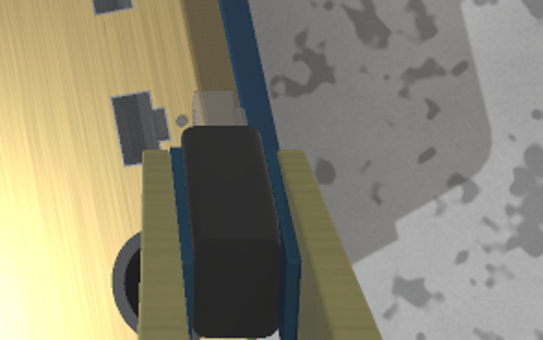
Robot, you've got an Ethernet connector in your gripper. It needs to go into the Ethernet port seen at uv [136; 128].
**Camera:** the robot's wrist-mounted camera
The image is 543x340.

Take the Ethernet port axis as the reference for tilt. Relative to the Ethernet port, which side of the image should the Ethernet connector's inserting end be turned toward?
Right
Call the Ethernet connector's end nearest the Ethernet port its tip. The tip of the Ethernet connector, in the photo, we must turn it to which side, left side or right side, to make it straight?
right
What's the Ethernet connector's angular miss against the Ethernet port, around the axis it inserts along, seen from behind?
15 degrees clockwise
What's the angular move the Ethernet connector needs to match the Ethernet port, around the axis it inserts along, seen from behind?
15 degrees counterclockwise
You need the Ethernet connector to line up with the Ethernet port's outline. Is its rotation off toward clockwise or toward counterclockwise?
It's off toward clockwise.
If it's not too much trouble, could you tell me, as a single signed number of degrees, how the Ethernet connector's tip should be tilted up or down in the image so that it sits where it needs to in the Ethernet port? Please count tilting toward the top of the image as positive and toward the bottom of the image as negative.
-23°
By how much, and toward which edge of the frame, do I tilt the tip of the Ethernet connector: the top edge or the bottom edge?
23° toward the bottom edge
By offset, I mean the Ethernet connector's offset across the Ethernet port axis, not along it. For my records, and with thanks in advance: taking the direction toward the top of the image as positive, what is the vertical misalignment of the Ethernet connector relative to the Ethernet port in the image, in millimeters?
+3 mm
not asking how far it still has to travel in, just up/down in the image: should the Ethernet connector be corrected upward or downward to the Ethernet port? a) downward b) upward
a
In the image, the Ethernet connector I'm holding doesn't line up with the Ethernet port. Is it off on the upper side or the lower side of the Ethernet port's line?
upper
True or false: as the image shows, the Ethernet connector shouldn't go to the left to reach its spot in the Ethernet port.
False
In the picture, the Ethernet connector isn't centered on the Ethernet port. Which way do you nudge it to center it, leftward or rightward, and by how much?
Leftward, 15 mm
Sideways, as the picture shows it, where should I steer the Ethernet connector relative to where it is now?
Further left
